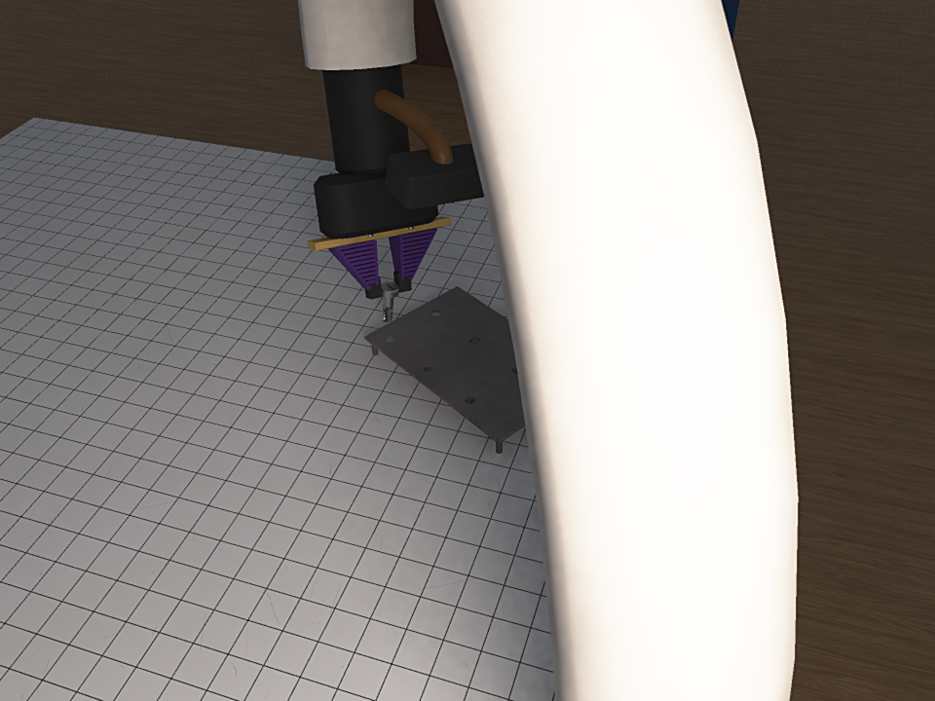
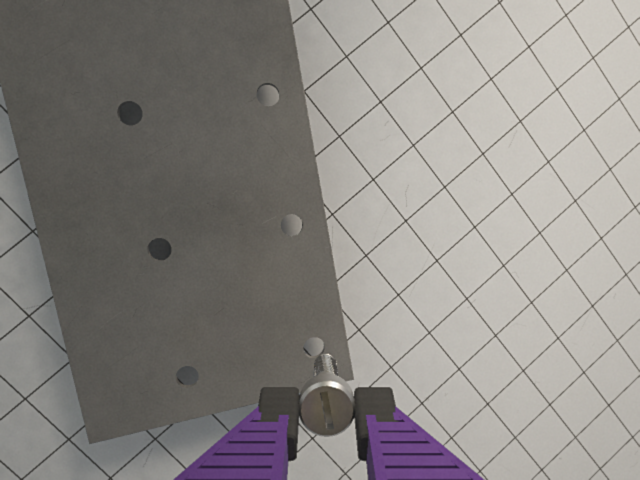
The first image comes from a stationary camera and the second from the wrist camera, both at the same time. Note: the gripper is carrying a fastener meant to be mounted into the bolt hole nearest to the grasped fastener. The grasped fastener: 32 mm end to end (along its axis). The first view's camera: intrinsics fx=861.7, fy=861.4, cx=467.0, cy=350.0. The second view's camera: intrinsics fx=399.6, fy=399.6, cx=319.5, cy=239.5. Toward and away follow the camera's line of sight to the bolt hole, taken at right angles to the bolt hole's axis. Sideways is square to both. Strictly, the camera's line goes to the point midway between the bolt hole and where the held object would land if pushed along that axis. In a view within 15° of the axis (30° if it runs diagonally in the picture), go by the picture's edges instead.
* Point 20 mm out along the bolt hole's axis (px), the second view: [322, 367]
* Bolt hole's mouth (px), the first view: [389, 338]

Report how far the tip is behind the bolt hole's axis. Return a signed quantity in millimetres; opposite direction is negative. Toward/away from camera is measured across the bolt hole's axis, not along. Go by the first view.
-1.2

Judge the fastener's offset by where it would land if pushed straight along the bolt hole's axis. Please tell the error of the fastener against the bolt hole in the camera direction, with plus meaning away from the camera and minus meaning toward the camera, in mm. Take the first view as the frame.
-1.2 mm

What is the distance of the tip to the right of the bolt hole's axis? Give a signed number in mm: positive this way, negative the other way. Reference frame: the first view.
-0.5

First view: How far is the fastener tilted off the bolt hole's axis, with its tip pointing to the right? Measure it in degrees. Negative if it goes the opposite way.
-8
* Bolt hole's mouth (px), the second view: [314, 347]
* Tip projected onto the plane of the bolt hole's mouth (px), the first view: [389, 339]
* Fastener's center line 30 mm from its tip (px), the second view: [326, 407]
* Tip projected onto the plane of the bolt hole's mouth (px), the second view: [316, 345]

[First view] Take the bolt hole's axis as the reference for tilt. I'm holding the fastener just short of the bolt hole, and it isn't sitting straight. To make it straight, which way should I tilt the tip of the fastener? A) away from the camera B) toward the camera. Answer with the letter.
A

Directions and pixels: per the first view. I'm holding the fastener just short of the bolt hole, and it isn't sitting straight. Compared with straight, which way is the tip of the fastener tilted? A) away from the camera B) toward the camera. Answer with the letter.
B
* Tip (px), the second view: [325, 364]
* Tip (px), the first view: [387, 320]
